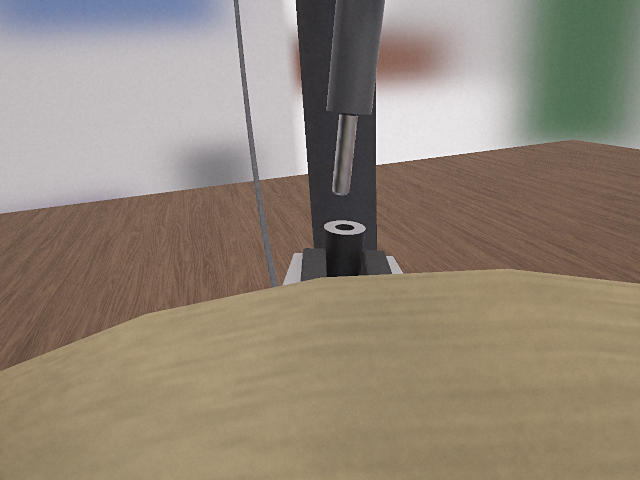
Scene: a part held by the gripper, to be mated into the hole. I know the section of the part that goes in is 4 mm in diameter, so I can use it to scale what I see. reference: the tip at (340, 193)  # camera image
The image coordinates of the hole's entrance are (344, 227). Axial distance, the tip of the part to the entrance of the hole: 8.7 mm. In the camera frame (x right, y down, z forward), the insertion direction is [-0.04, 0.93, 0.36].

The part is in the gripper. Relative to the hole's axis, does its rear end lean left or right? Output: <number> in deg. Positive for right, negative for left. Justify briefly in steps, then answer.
Tip at (340, 193)
30 mm back along its center line: (355, 51)
If it were straight, that would be at (348, 51)
The difference has a component of 6.9 px right
At about 4.89 px/mm, that's 6.9 / 4.89 = 1.4 mm
Its rear end leans asin(1.4 / 30) = 3° that way, so its tip points left
Answer: 3
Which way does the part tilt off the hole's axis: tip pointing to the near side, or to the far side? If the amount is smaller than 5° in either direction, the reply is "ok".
ok
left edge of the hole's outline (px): (334, 226)
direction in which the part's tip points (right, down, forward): [-0.09, 0.94, 0.33]
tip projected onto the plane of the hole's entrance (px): (338, 229)
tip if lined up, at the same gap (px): (346, 191)
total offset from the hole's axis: 2.4 mm
